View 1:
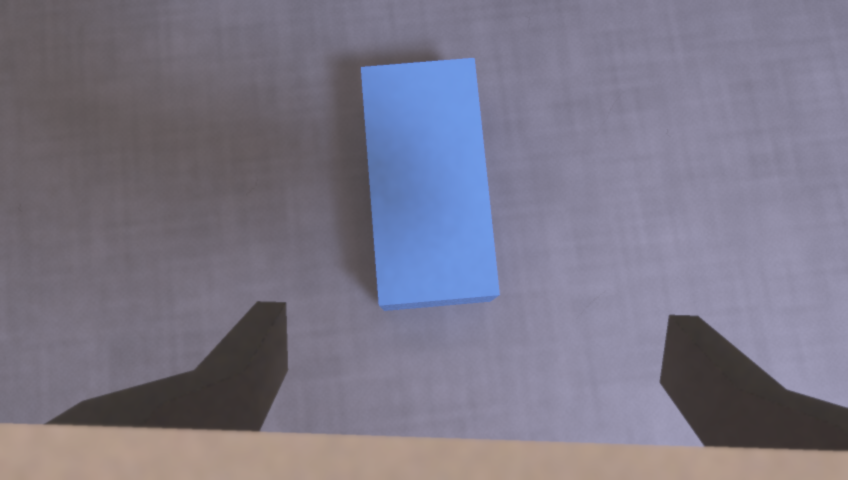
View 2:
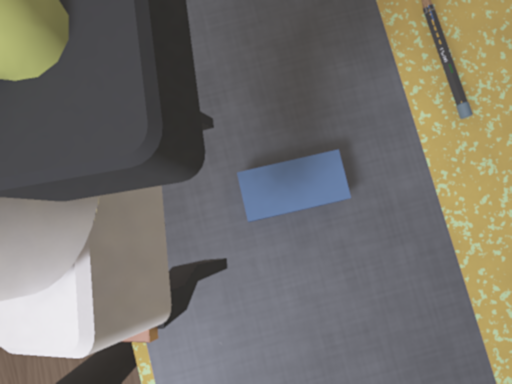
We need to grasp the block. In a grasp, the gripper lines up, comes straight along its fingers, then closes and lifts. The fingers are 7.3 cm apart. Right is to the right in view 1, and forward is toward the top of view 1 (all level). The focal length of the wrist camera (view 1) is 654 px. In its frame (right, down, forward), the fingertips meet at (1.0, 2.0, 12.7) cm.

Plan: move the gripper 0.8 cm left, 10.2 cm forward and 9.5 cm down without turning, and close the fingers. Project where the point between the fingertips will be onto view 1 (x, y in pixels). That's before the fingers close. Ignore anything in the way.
(428, 61)

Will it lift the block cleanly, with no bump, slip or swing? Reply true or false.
false
